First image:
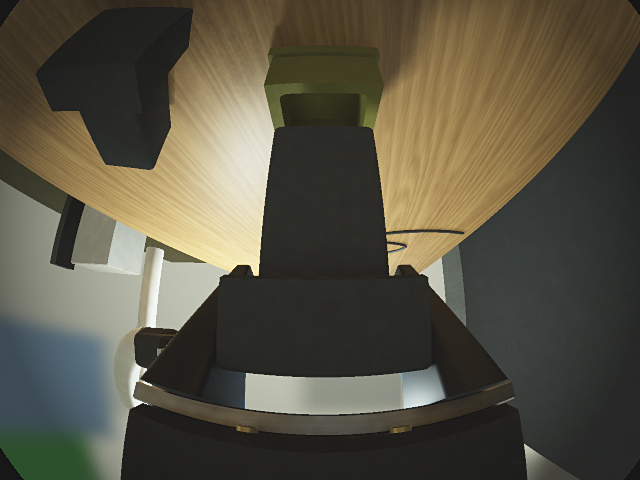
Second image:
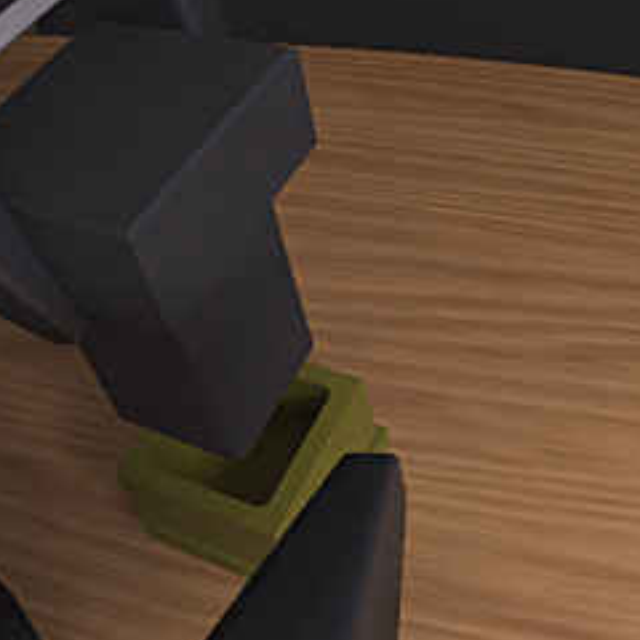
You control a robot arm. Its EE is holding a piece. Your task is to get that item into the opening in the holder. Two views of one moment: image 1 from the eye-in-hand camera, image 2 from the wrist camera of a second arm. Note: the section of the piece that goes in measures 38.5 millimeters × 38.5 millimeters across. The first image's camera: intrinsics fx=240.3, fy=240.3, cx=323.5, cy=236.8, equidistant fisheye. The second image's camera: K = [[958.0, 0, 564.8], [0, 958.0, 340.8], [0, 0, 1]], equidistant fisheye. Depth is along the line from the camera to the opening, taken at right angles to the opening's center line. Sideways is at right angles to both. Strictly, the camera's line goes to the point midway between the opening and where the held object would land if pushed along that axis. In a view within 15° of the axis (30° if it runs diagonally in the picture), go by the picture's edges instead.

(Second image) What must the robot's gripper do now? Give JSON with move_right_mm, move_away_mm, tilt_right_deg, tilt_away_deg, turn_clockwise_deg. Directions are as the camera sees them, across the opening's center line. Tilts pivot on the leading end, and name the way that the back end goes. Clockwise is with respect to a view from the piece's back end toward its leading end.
{"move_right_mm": 0.0, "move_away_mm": 0.0, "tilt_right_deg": 0, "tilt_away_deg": 0, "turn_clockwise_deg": 0}
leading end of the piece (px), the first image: (323, 156)
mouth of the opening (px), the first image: (323, 123)
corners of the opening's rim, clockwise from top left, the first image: (278, 94), (368, 94), (358, 148), (288, 148)
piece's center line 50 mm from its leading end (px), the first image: (323, 270)
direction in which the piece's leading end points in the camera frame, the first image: [0.00, -0.95, 0.32]
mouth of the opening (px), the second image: (237, 425)
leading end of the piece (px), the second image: (215, 377)
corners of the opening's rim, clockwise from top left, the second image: (214, 351), (334, 389), (264, 510), (141, 461)
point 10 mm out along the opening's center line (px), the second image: (226, 403)
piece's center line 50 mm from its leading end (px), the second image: (151, 229)
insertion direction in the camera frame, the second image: [-0.01, 0.63, 0.78]
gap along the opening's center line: 20.8 mm
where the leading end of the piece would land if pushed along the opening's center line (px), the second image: (237, 425)
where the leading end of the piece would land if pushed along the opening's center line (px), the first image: (323, 123)
